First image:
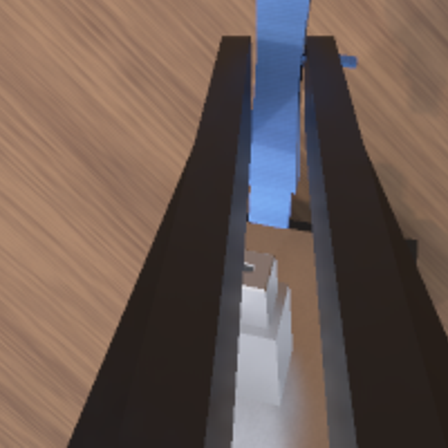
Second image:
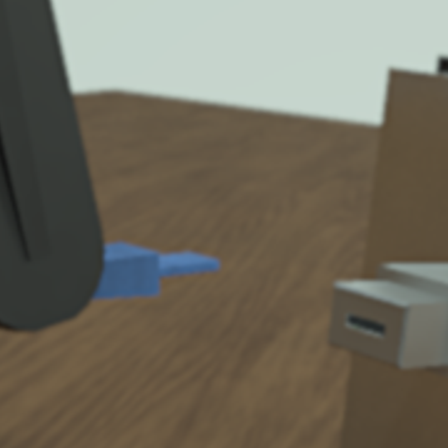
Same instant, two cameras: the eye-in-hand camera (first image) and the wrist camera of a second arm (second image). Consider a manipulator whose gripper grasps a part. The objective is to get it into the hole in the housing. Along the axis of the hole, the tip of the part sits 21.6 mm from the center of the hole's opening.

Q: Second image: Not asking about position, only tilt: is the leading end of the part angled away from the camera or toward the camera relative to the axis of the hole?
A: Toward
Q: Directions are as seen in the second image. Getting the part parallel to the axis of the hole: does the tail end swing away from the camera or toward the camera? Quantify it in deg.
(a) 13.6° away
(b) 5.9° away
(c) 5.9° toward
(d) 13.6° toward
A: c
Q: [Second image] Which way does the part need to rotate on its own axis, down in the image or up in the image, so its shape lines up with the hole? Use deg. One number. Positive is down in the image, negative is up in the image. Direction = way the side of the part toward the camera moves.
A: 2.5
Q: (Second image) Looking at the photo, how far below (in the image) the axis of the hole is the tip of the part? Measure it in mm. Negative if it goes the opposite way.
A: -9
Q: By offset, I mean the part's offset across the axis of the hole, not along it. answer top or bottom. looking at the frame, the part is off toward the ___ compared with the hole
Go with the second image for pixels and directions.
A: top
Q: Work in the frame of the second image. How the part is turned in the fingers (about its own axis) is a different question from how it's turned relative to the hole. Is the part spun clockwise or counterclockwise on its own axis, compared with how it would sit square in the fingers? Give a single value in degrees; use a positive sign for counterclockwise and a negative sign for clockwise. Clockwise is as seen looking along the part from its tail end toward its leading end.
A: -10.2
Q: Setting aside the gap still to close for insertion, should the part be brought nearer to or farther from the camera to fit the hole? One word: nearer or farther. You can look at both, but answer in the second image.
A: nearer
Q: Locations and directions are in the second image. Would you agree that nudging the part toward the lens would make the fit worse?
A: No
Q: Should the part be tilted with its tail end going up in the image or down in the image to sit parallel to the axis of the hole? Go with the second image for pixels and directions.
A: Up
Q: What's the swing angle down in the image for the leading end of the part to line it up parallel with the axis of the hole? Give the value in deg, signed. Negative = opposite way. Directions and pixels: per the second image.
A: 4.6
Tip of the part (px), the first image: (268, 222)
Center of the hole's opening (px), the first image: (235, 265)
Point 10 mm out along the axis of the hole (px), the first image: (232, 229)
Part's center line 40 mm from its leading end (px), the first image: (282, 20)
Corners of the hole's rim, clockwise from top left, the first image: (219, 259), (254, 265), (252, 272), (216, 266)
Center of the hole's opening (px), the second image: (365, 324)
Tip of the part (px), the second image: (203, 261)
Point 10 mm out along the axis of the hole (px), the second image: (312, 327)
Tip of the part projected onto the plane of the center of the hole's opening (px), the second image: (323, 259)
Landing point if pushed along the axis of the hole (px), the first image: (274, 306)
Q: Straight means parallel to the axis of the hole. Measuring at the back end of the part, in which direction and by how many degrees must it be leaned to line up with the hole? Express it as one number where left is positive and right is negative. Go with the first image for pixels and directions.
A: +6.3°
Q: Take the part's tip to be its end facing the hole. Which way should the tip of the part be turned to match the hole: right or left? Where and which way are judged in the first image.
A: Right
